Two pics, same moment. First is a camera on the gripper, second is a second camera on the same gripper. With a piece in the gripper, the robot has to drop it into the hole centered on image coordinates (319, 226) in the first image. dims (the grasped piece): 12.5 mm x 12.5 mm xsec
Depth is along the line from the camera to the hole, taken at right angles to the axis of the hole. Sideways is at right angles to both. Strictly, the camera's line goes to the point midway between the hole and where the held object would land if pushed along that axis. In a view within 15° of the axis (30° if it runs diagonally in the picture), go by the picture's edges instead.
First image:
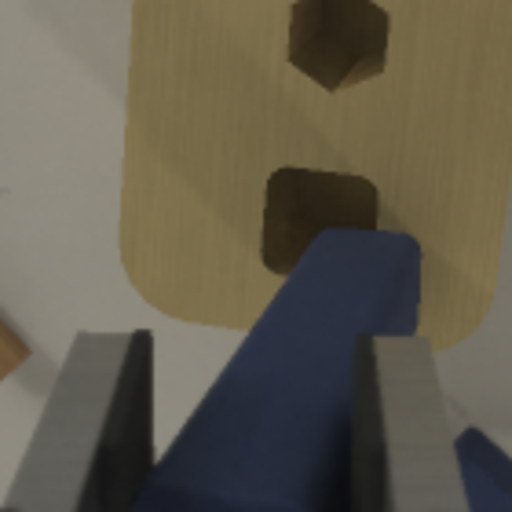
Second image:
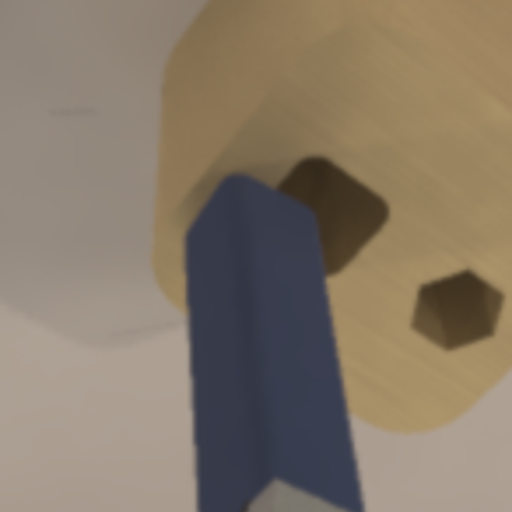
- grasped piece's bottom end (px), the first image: (366, 282)
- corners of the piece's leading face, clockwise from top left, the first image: (313, 226), (422, 232), (418, 338), (311, 330)
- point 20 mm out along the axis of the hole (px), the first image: (289, 279)
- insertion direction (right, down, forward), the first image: [0.16, -0.26, 0.95]
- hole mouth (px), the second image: (320, 218)
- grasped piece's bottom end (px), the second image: (249, 230)
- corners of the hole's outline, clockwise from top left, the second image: (311, 146), (399, 209), (329, 284), (242, 227)
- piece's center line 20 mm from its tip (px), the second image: (261, 335)
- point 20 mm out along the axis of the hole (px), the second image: (330, 319)
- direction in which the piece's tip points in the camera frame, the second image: [-0.15, -0.73, 0.67]
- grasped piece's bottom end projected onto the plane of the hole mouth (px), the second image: (249, 228)
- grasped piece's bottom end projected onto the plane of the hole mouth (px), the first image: (366, 281)

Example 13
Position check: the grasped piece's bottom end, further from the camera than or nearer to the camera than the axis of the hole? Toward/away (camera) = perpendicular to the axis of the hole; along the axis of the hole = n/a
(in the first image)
further

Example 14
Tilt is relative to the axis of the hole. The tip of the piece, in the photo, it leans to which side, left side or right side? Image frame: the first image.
right

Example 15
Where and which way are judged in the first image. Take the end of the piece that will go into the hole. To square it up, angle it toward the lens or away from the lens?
Toward the lens

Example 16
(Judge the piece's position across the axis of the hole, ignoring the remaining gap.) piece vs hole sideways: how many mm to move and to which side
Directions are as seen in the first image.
7.6 mm, left

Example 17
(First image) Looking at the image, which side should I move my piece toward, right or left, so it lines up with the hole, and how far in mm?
Left, 7.6 mm

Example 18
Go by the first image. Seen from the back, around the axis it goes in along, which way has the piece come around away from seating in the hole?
Counterclockwise

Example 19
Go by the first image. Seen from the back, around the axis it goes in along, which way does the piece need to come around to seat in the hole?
Clockwise

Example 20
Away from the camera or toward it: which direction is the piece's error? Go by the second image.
Away from the camera.

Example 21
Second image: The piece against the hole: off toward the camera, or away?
away

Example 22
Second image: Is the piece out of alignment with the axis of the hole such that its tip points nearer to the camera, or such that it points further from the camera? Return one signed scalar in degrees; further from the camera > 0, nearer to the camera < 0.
-1
